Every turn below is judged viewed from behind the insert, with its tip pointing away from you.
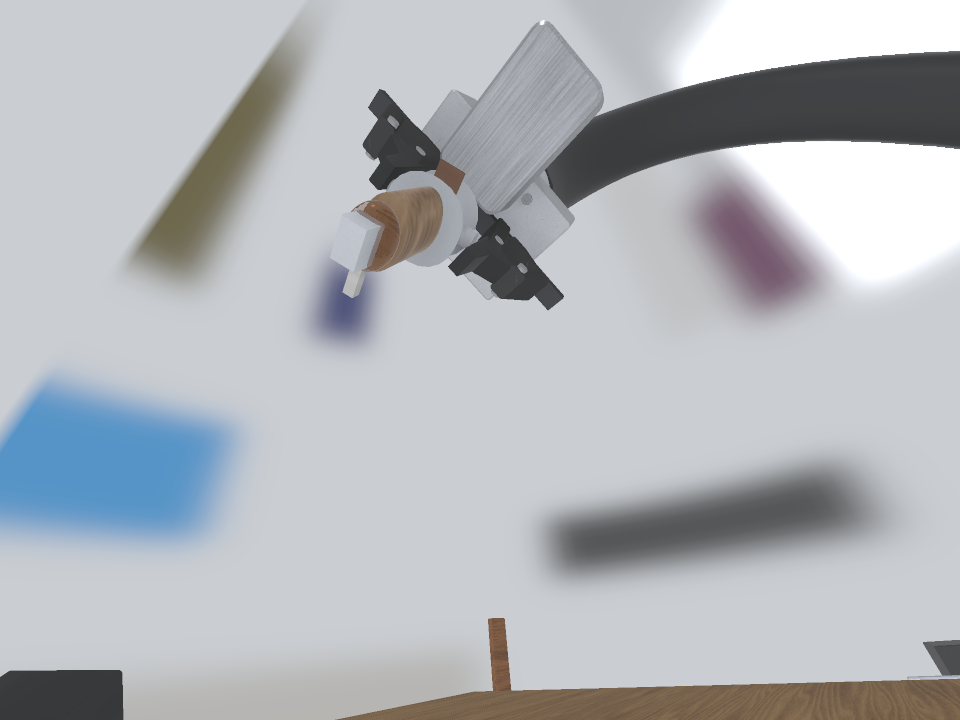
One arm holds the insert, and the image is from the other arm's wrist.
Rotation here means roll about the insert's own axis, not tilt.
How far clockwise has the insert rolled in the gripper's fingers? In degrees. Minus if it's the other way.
17
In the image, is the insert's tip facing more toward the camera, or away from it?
toward
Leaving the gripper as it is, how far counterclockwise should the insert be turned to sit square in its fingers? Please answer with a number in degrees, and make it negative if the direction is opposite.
17
